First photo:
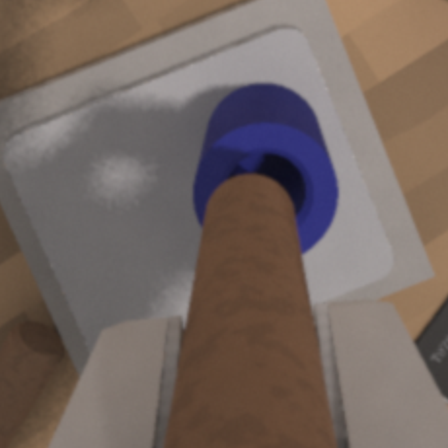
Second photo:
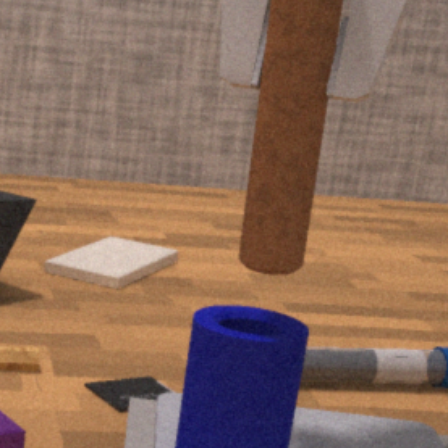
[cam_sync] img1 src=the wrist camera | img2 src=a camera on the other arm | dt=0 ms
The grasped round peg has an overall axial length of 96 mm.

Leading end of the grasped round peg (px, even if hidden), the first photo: (249, 215)
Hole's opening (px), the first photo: (265, 194)
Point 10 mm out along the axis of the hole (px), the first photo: (266, 211)
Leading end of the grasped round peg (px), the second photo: (269, 267)
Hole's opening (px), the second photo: (250, 322)
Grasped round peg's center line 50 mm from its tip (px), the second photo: (295, 81)
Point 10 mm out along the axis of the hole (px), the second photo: (256, 288)
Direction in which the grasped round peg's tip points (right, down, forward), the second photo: [-0.05, 0.92, 0.39]
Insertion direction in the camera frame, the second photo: [-0.08, 0.93, 0.35]
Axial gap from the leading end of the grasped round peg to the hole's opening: 17.4 mm
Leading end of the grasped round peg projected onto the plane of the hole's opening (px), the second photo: (260, 327)
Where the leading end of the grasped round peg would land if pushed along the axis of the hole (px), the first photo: (250, 185)

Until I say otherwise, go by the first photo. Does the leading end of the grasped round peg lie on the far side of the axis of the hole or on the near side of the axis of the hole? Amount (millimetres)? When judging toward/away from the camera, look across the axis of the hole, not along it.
Near side, 2.2 mm

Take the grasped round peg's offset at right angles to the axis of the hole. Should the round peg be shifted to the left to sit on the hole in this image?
No

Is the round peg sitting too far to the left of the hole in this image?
Yes

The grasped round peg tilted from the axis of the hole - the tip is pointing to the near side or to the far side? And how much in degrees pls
Far side, 3°

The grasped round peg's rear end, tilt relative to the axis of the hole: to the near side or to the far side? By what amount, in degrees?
Near side, 3°

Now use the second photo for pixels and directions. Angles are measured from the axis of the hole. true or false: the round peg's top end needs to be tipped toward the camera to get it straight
false

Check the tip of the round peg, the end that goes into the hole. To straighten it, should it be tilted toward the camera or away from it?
Toward the camera
